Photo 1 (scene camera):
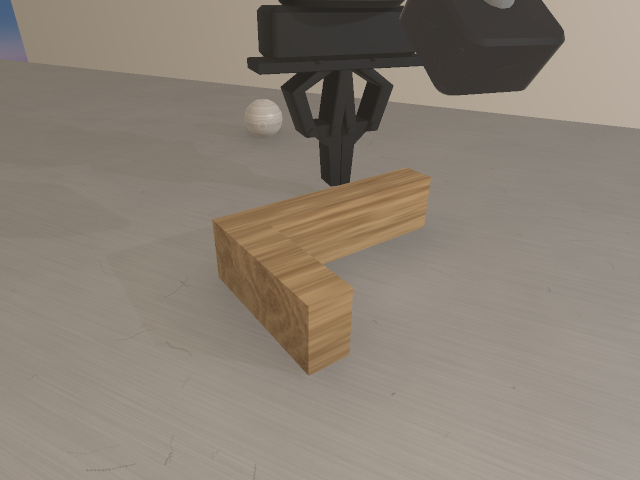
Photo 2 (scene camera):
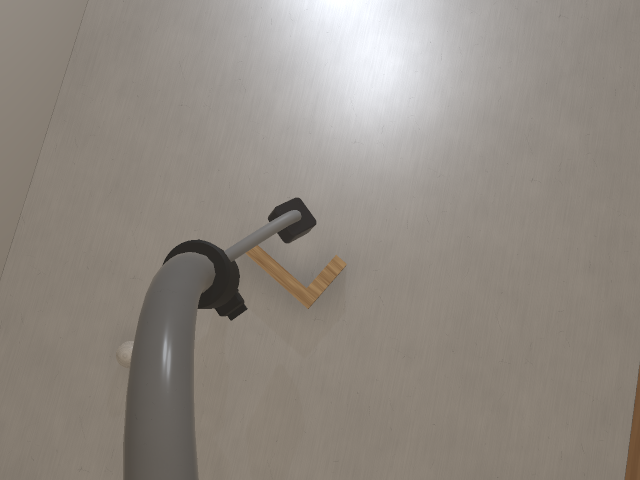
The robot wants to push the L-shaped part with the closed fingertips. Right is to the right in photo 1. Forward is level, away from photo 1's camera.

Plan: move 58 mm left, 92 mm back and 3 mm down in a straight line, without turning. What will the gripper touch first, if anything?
The L-shaped part
